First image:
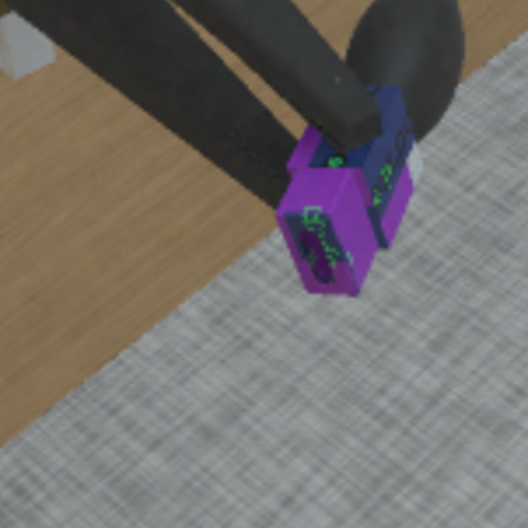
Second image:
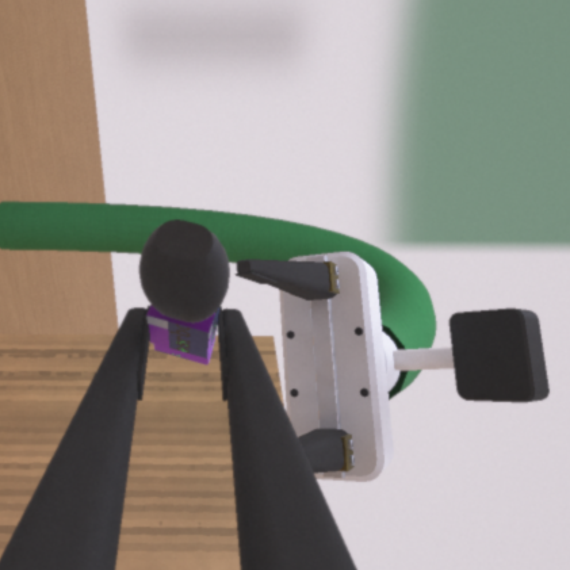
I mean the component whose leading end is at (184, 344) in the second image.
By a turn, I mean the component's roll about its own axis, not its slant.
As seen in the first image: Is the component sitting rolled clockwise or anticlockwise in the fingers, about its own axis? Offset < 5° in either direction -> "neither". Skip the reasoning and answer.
anticlockwise
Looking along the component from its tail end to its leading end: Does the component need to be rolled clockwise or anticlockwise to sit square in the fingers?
anticlockwise
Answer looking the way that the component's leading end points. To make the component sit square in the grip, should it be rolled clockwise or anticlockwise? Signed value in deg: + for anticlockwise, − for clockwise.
15.9
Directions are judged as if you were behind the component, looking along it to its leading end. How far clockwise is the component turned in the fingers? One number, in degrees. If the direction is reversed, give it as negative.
15.9
